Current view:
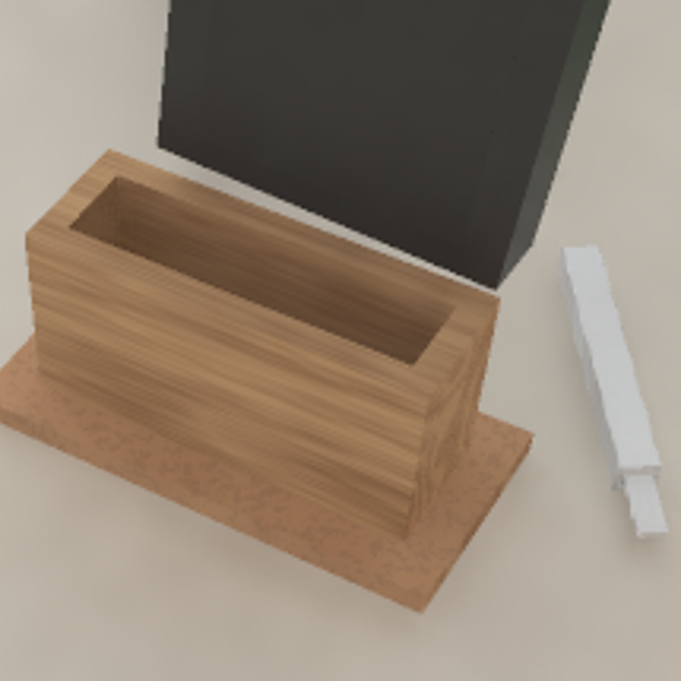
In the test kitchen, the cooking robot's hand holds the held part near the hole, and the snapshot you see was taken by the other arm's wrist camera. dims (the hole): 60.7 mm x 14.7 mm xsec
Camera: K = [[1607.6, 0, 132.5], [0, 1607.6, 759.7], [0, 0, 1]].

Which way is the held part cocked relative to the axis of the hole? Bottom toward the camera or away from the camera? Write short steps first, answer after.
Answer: If it were straight, the held part would be seen about 52° from end-on
It's seen about 56° from end-on
Its top leans 56 - 52 = 4° away from the camera, so its bottom points toward the camera
So: toward

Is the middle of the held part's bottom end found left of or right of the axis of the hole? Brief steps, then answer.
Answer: Bottom at (341, 196), hole at (257, 265)
Gap along the axis ≈ 2.3 mm
Pushed straight in, it lands at (340, 208)
Its miss has a component of 78.0 px right
Scale that way ≈ 6.42 px/mm
Offset = 78.0 / 6.42 = 12.1 mm
So: right

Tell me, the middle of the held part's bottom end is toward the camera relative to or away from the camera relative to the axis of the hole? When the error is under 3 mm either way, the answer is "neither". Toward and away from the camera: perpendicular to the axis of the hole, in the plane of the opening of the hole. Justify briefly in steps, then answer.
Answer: Bottom at (341, 196), hole at (257, 265)
Gap along the axis ≈ 2.3 mm
Pushed straight in, it lands at (340, 208)
Its miss has a component of 61.0 px away from the camera
Scale that way ≈ 4.3 px/mm
Offset = 61.0 / 4.3 = 14.2 mm
So: away

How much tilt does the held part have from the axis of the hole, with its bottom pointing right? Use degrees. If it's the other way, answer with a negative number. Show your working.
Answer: Bottom at (341, 196)
20 mm back along its center line: (364, 78)
If it were straight, that would be at (352, 83)
The difference has a component of 12.3 px right
At about 6.85 px/mm, that's 12.3 / 6.85 = 1.8 mm
Its top leans asin(1.8 / 20) = 5° that way, so its bottom points left
So: -5
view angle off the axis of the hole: 49°
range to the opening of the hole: 26.0 cm
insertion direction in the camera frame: [0.03, 0.53, 0.85]
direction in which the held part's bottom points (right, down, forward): [-0.07, 0.59, 0.81]
